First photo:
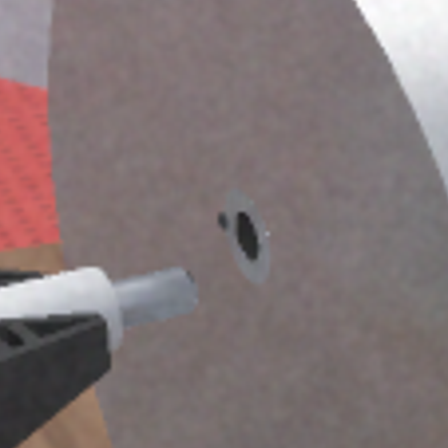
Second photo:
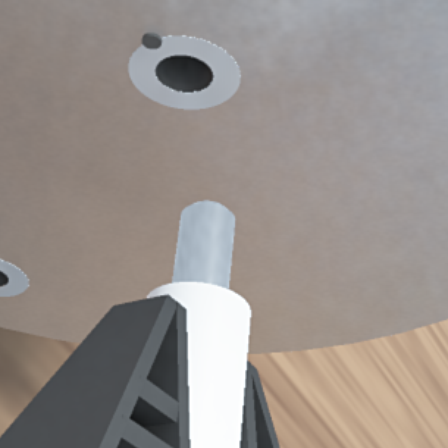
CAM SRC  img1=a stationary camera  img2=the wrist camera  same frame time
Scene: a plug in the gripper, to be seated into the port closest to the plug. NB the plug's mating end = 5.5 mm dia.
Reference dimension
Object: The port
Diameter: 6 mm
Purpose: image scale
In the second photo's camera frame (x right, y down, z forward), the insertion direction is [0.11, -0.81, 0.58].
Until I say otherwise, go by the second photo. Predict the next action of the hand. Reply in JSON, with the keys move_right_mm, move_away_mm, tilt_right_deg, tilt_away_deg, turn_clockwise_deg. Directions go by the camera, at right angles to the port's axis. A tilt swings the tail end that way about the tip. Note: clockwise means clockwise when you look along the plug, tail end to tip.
{"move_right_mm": -4.3, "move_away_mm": -7.2, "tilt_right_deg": 0, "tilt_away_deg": 0, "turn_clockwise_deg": 0}
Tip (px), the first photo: [190, 288]
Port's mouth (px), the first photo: [247, 236]
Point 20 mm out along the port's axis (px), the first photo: [90, 273]
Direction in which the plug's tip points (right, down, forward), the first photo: [0.96, -0.19, 0.21]
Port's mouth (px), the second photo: [184, 73]
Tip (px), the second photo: [208, 211]
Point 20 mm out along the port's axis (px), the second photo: [160, 241]
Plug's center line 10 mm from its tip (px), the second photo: [198, 298]
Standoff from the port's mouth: 11 mm
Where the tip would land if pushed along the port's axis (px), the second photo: [219, 121]
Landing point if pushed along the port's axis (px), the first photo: [281, 266]
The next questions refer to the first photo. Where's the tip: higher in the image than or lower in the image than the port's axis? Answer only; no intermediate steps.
Lower
